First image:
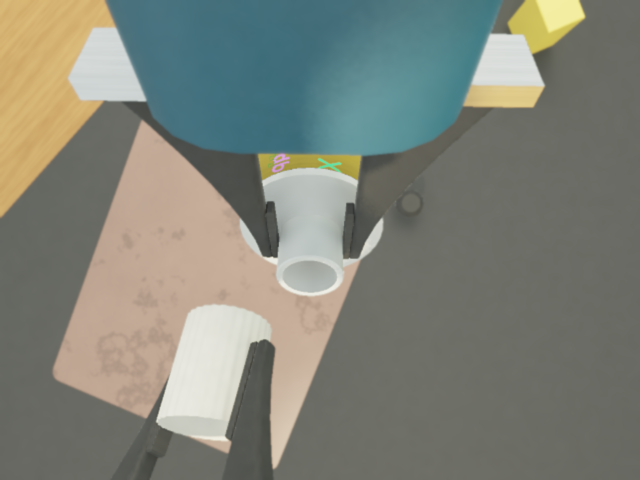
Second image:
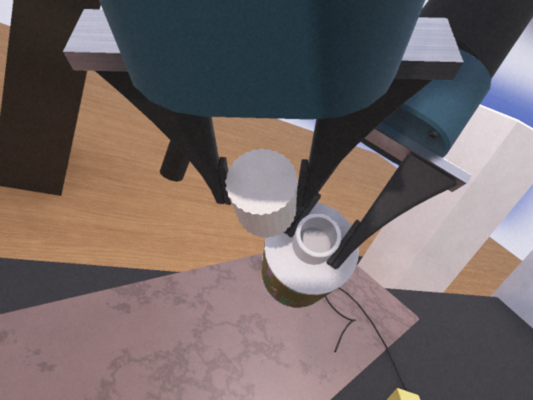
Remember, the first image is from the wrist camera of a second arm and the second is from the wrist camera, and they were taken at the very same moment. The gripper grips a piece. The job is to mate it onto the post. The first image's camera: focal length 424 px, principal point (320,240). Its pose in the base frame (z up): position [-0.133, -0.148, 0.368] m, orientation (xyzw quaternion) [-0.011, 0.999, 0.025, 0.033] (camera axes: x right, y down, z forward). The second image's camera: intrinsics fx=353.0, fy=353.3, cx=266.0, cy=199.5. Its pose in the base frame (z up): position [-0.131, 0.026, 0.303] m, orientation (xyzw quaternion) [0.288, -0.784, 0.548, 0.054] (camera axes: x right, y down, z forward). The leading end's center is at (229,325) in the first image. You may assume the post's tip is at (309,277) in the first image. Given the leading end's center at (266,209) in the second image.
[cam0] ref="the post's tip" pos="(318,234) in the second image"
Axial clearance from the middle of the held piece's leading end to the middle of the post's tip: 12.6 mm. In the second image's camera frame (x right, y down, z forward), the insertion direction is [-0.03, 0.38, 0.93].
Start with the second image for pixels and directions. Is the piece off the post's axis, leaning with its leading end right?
Yes
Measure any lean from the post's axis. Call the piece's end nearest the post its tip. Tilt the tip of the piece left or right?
Left
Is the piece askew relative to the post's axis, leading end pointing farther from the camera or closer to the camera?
Farther
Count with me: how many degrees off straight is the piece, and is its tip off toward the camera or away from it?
2.5 degrees, away from the camera.
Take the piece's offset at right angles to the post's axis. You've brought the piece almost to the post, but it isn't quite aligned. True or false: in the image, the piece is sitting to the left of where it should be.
True
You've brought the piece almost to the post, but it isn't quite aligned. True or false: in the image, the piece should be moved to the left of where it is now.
False
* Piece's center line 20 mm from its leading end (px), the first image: (215,388)
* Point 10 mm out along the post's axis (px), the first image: (308,304)
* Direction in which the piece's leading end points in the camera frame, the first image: [0.08, -0.80, 0.60]
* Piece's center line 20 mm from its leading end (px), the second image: (263,191)
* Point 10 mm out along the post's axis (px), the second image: (322,228)
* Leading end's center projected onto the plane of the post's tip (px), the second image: (265,218)
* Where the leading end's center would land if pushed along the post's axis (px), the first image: (235,291)
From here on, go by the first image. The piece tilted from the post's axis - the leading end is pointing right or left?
Right
